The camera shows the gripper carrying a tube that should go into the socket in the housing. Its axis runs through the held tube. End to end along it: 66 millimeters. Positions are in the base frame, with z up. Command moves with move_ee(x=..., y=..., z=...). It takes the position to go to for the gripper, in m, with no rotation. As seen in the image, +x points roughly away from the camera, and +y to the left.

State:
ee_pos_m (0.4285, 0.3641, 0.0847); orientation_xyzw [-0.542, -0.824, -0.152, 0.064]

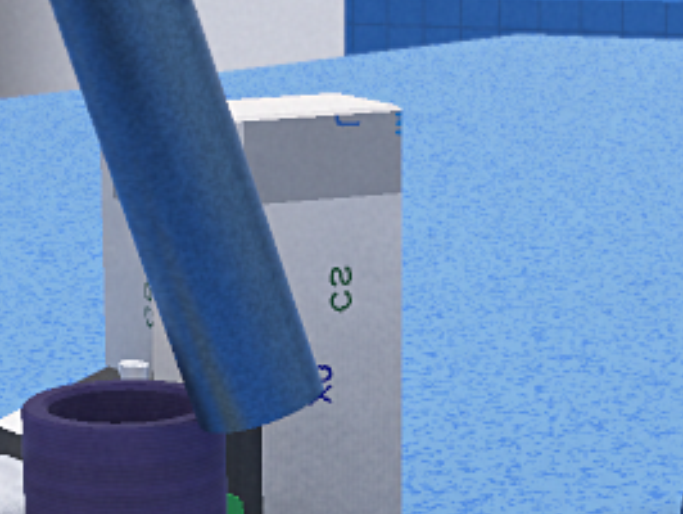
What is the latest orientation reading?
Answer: [-0.542, -0.824, -0.152, 0.064]
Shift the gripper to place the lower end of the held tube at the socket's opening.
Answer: move_ee(x=0.4377, y=0.3780, z=0.0826)
